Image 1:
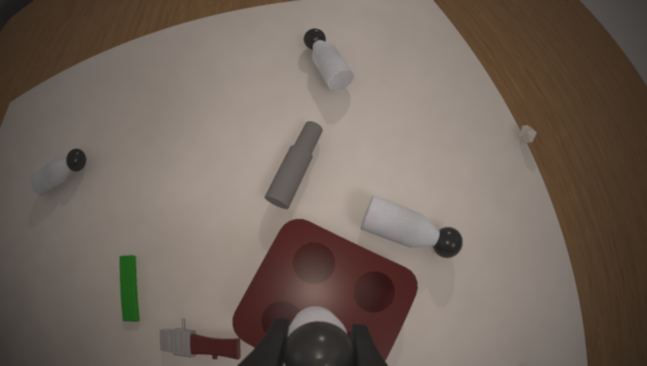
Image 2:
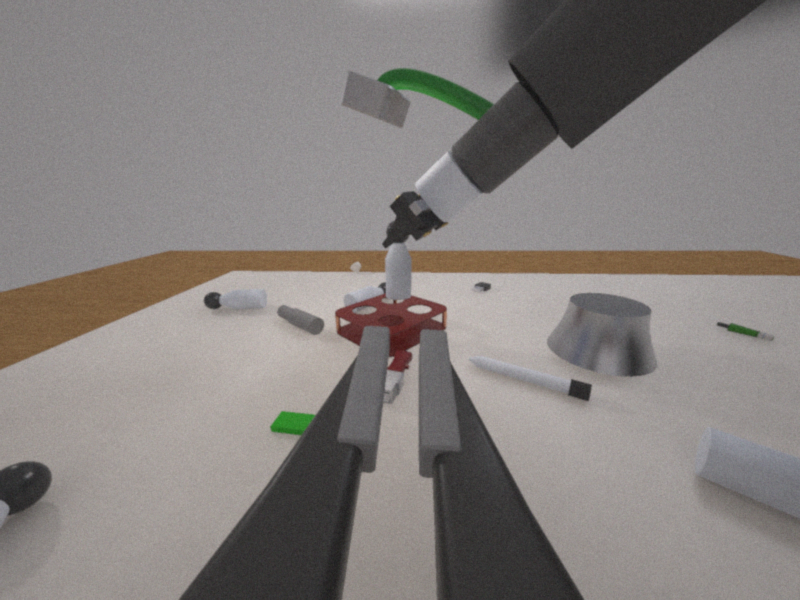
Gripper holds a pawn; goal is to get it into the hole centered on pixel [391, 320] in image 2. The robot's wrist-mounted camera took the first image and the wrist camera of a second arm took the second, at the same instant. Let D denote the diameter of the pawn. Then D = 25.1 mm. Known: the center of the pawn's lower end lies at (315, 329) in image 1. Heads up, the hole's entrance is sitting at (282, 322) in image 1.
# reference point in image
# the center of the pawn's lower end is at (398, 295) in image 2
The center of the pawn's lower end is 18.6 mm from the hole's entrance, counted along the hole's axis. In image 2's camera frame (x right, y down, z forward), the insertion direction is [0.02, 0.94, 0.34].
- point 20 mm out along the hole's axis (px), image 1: (278, 325)
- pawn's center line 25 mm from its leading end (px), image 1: (316, 336)
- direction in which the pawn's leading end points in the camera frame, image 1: [-0.04, 0.37, 0.93]
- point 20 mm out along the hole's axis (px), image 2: (390, 300)
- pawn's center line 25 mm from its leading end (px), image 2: (398, 271)
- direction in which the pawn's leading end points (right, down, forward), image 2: [0.01, 0.94, 0.33]
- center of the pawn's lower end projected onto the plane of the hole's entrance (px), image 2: (398, 313)
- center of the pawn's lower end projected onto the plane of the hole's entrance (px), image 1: (315, 325)
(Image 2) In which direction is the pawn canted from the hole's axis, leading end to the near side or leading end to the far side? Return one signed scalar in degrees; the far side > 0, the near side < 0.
0
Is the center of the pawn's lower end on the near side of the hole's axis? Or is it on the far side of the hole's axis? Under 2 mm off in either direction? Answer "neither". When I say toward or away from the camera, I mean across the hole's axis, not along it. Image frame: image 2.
far side
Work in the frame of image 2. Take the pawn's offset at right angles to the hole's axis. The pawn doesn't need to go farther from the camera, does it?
No, it doesn't.
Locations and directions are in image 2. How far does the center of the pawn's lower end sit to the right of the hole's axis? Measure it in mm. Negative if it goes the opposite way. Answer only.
8
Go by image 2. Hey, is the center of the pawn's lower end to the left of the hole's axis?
no
